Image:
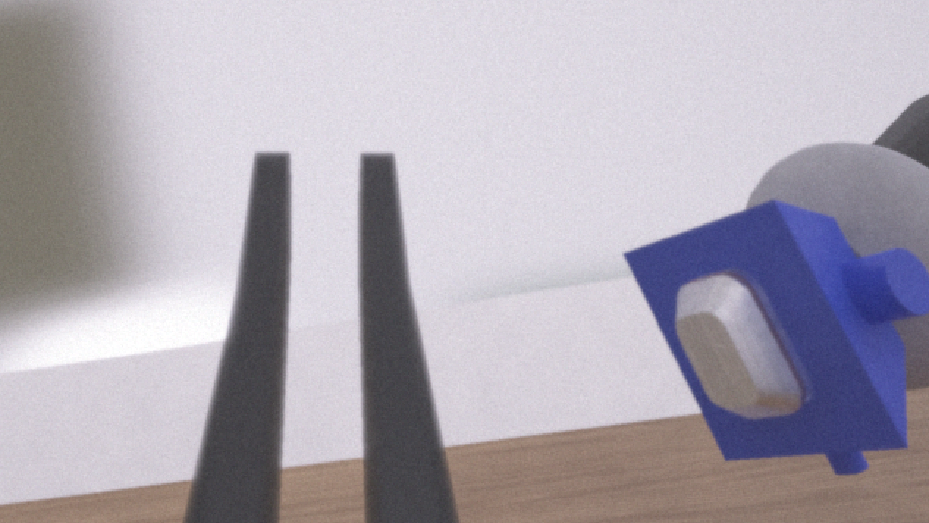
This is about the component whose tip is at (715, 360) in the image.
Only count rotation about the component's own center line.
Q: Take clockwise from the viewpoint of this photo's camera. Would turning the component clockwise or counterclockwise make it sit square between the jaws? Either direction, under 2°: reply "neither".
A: counterclockwise

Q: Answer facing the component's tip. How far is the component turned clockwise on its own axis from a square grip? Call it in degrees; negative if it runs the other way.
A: 4

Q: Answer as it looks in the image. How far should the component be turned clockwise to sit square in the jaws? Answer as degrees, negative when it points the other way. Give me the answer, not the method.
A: -4
